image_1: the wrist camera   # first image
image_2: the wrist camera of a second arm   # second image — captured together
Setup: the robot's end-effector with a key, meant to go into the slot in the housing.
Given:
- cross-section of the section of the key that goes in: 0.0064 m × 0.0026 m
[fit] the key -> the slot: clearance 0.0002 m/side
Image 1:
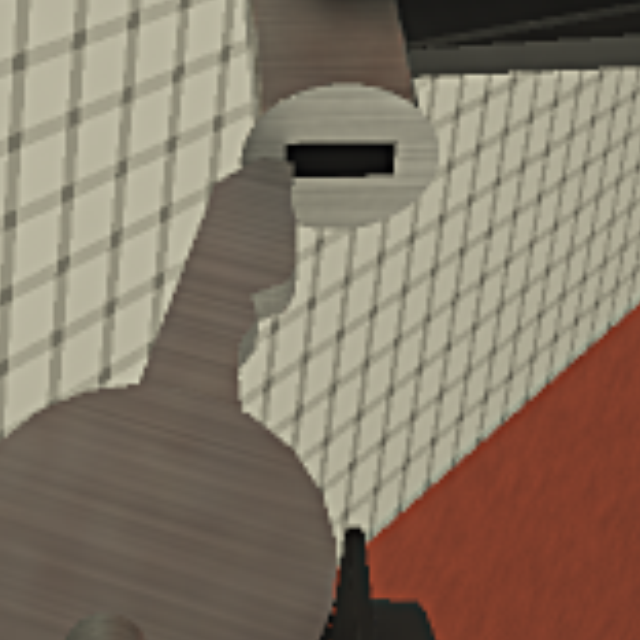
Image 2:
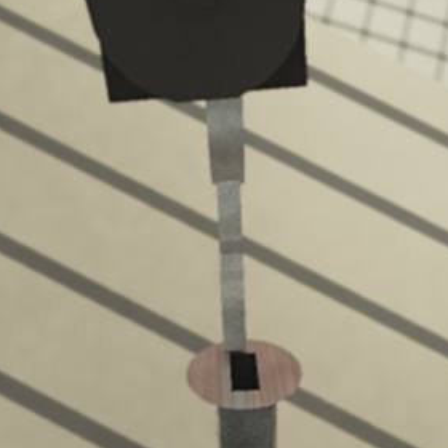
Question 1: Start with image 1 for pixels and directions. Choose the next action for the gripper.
Swing the key's tail end 18° to the right, pivoting on its leading end. Move the key 4 mm to the right. Then slide it straight in.
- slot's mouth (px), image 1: (339, 159)
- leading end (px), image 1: (277, 175)
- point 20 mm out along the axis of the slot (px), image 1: (379, 431)
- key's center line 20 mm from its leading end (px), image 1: (188, 436)
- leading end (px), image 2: (235, 347)
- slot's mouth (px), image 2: (244, 371)
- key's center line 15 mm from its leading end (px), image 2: (230, 215)
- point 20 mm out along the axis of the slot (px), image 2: (240, 196)
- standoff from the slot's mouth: 0 mm
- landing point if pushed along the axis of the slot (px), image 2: (235, 351)
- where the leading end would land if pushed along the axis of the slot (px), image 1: (277, 169)
